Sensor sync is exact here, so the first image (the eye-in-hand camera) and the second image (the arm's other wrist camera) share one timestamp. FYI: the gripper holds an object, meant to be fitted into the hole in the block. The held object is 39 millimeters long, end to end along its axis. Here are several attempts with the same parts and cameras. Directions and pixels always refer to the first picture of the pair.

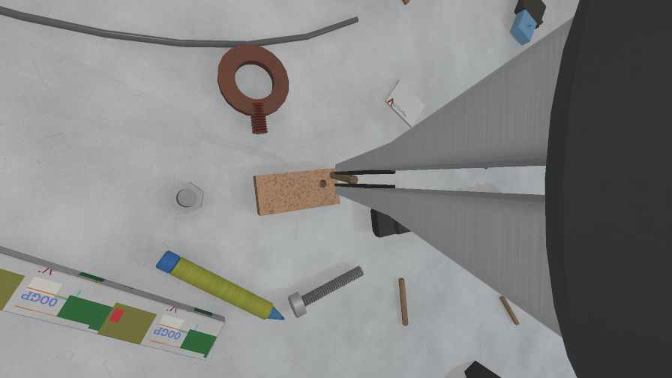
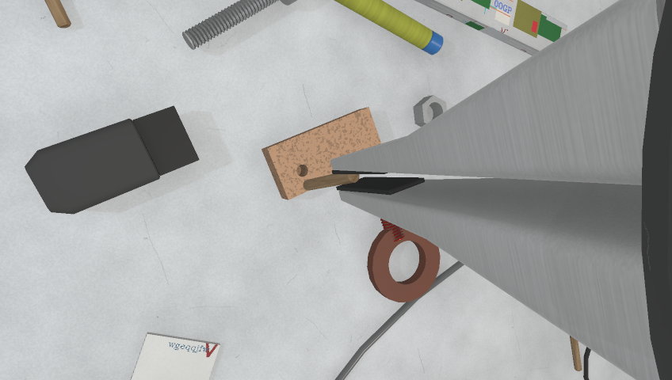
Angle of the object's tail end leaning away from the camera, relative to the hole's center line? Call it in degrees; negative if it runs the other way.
-7
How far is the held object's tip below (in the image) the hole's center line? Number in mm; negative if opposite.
-5.5
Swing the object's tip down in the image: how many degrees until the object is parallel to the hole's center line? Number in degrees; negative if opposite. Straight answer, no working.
5
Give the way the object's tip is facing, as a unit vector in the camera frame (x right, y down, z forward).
[-0.30, -0.11, 0.95]
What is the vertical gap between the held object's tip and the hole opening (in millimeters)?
10.0

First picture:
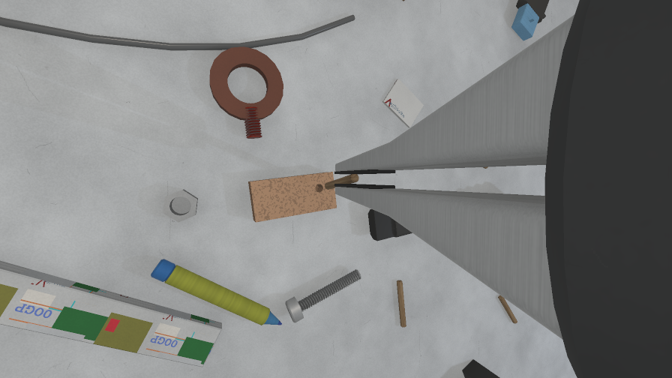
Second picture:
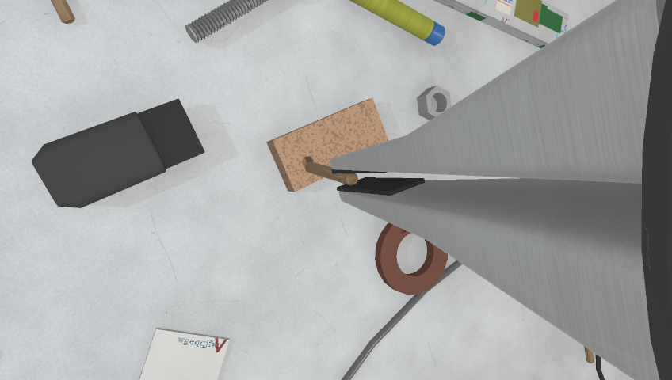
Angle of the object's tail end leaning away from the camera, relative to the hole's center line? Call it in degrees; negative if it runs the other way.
-1
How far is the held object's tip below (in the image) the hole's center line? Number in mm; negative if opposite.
-1.8
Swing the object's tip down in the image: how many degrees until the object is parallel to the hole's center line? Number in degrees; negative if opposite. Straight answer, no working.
-8
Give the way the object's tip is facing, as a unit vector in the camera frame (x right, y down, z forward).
[-0.40, 0.10, 0.91]
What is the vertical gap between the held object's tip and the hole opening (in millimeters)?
8.1

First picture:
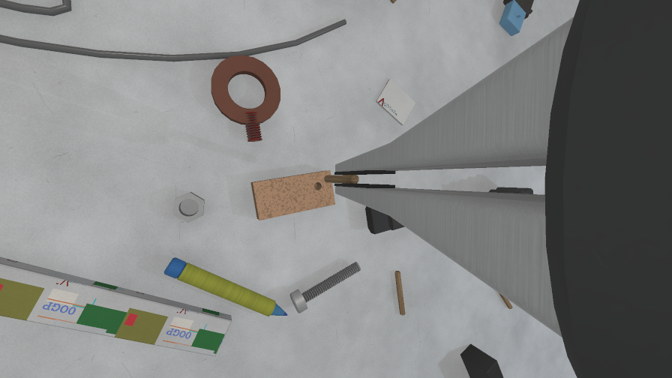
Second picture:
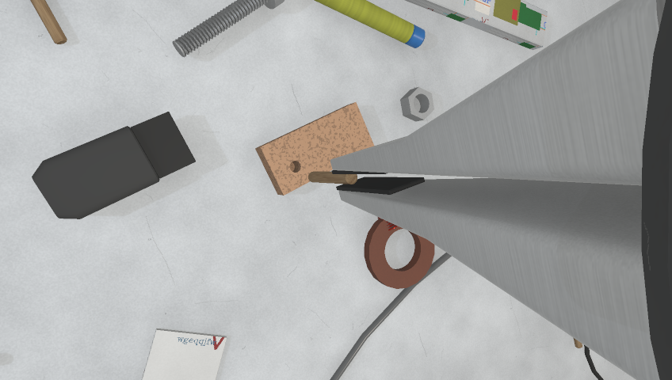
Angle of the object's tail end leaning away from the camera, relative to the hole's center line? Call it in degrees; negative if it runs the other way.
0
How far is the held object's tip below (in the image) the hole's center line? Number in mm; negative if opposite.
-5.2
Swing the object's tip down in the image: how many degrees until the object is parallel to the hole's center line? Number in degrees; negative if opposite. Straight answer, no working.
0
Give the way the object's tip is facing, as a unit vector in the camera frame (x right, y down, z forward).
[-0.41, -0.04, 0.91]
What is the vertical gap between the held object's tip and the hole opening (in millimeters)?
18.4

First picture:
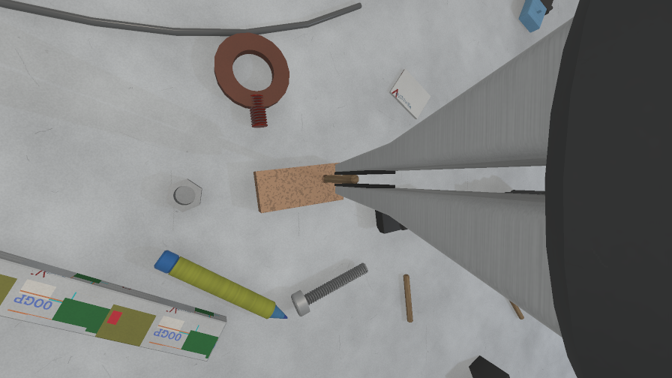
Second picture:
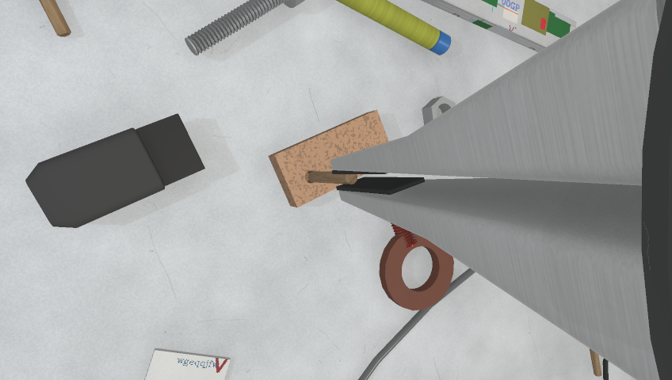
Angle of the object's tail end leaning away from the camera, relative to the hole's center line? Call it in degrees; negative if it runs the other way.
0
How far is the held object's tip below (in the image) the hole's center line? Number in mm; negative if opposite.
0.0
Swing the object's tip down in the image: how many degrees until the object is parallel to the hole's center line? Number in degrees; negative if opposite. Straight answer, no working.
0
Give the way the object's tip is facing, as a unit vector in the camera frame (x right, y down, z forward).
[-0.41, -0.04, 0.91]
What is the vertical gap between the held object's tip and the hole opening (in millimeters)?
2.3

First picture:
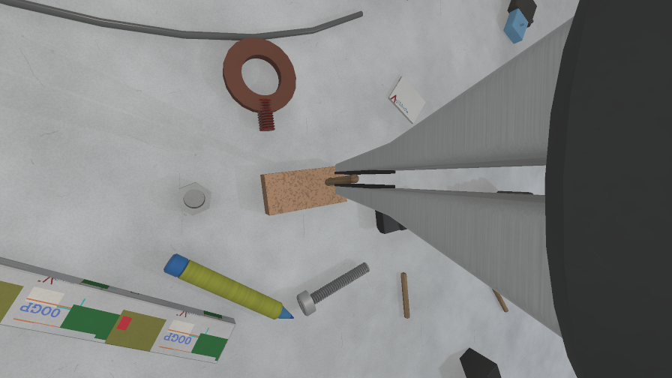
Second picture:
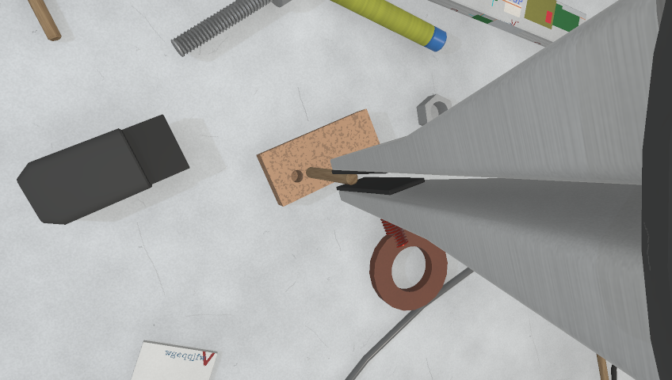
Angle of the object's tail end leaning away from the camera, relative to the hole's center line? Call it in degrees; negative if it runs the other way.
-5
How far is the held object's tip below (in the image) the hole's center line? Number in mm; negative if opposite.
0.6
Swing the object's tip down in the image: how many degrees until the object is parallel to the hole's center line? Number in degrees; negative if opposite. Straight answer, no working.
-4
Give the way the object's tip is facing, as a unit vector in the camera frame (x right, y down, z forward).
[-0.39, 0.03, 0.92]
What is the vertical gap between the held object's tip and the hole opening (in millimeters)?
5.7
